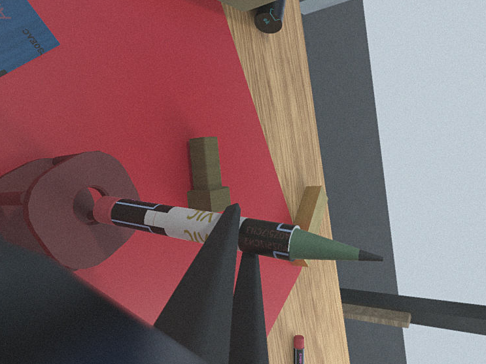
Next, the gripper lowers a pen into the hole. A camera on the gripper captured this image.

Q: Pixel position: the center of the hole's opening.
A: [92, 205]
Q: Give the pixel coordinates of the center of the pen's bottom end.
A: [103, 208]
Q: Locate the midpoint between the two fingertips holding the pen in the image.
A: [242, 225]
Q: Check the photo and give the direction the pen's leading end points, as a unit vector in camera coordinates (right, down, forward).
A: [-0.91, -0.06, 0.41]
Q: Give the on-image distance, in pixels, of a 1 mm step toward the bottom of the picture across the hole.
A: 2.6
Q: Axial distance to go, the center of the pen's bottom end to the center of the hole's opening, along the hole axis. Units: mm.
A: 5.5 mm
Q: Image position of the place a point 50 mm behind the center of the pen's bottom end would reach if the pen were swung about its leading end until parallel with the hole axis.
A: [198, 208]
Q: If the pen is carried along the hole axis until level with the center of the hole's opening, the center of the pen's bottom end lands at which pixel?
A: [94, 208]
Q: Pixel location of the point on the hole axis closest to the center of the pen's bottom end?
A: [100, 204]
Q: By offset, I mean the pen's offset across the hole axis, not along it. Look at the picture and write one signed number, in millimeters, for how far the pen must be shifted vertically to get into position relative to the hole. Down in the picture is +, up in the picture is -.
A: -1.5 mm
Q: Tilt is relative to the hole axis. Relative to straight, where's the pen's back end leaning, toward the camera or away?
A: It's leaning away from the camera.
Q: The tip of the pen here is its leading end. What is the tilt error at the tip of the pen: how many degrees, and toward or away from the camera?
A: 7° toward the camera
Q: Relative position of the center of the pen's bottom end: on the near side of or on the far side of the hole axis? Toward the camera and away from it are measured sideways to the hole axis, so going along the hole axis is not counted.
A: Far side
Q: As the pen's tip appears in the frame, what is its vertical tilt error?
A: Tip tilted up
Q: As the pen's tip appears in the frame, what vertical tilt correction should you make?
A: Tip tilted down
